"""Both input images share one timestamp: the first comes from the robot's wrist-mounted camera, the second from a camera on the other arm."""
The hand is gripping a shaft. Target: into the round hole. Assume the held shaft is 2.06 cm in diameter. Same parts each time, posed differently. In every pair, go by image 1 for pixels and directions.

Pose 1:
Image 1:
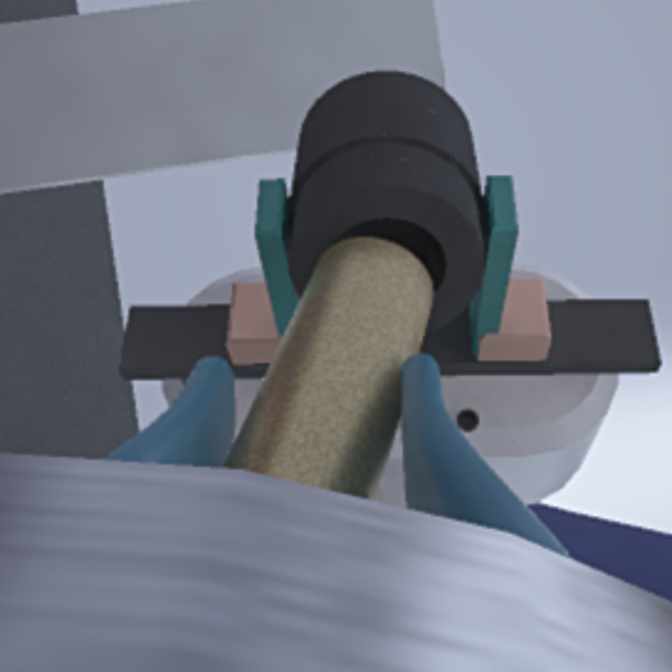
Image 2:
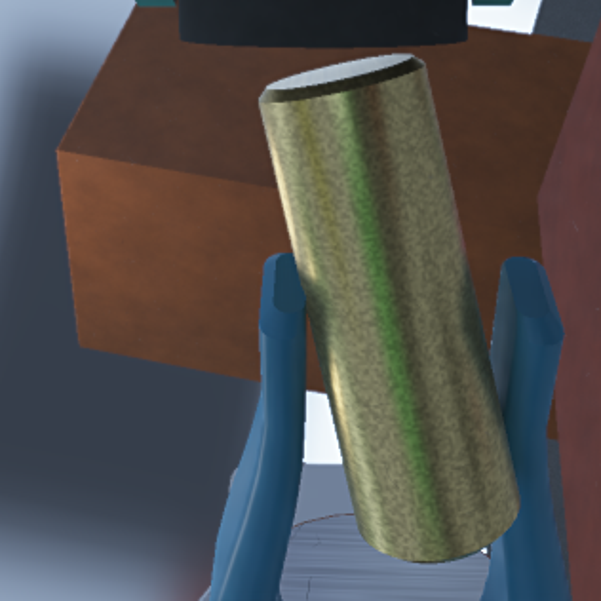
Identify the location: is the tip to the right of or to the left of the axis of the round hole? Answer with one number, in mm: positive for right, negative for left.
-2
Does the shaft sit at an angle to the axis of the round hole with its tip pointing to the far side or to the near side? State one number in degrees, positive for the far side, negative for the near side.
0
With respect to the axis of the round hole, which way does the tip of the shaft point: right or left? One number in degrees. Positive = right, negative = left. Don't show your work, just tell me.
13
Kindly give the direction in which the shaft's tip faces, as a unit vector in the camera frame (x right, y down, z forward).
[0.22, -0.53, 0.82]
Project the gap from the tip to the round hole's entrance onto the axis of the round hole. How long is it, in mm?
4 mm

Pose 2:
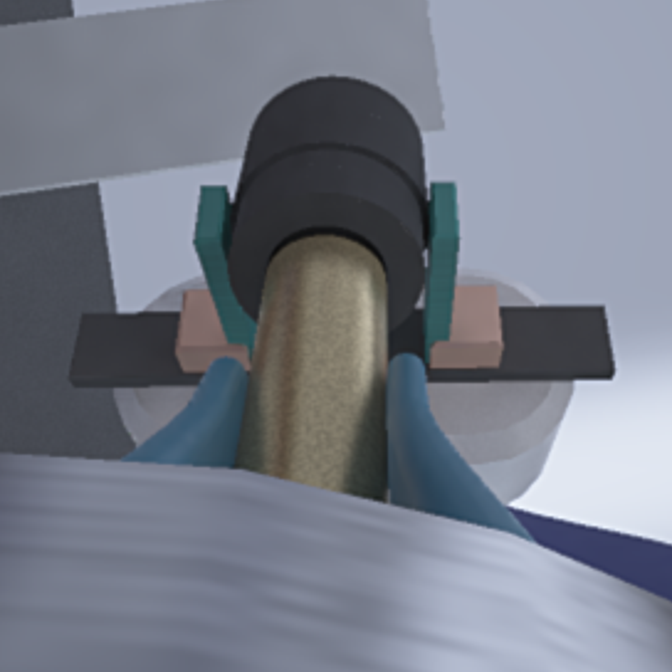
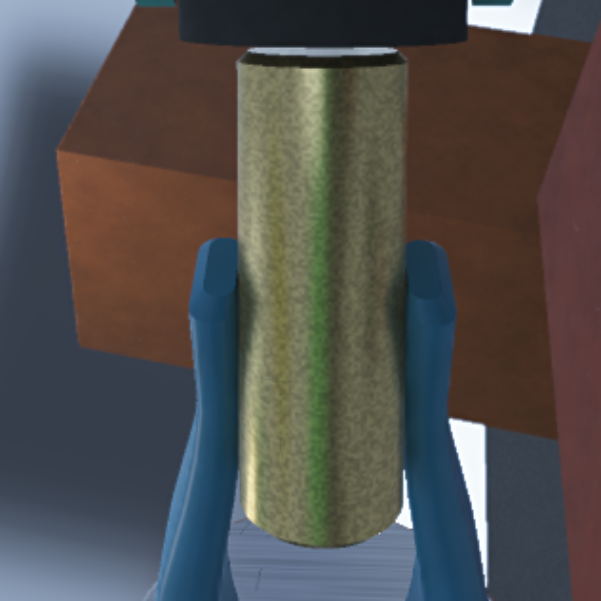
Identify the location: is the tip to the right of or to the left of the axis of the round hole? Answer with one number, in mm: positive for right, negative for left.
0
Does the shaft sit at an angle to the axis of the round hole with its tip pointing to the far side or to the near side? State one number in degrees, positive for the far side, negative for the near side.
0
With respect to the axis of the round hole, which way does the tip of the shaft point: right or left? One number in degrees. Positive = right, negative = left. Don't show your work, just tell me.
0
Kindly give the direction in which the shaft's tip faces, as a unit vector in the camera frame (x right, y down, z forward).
[0.00, -0.54, 0.84]
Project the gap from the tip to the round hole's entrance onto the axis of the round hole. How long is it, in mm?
1 mm

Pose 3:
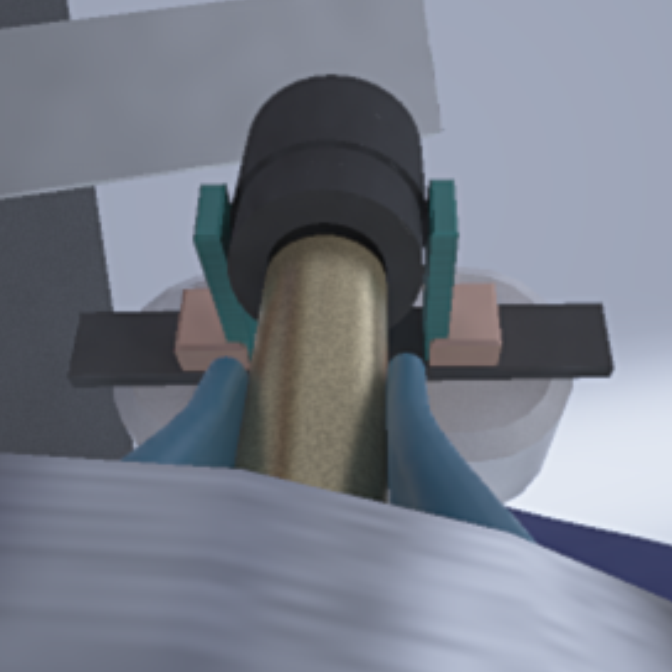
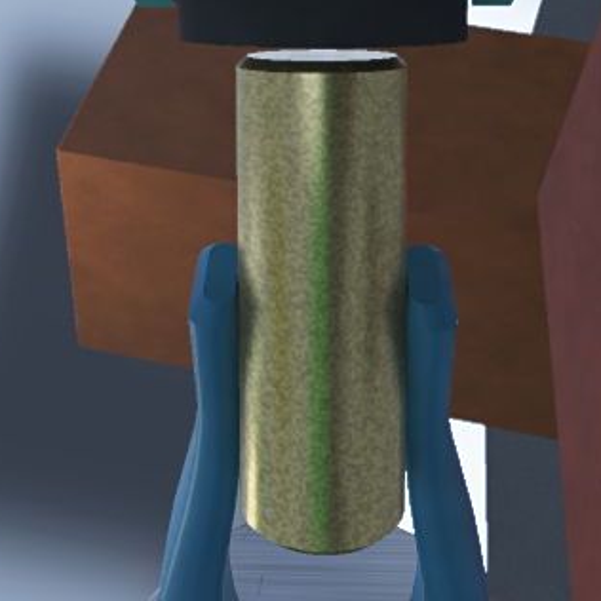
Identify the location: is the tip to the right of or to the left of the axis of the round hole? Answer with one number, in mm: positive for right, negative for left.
0
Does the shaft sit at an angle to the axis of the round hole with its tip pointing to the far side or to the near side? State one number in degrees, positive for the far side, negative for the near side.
0
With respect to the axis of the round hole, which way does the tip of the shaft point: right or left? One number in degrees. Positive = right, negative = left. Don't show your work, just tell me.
0
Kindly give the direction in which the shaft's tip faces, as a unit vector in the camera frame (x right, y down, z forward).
[0.00, -0.54, 0.84]
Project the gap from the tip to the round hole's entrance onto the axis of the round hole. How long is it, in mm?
2 mm
